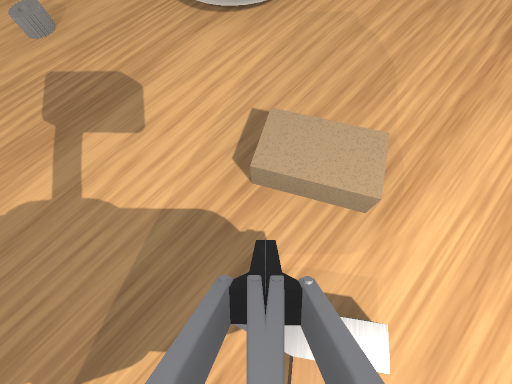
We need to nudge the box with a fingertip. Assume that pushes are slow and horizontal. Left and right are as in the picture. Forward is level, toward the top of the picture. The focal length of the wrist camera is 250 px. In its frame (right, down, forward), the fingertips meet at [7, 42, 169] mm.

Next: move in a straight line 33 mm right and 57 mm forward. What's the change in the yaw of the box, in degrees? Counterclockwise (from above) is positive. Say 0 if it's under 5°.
0

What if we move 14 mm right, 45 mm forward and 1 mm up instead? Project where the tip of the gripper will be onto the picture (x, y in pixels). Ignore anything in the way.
[284, 192]

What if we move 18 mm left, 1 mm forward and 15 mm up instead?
[237, 248]

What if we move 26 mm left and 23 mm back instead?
[226, 291]

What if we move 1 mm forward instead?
[265, 251]
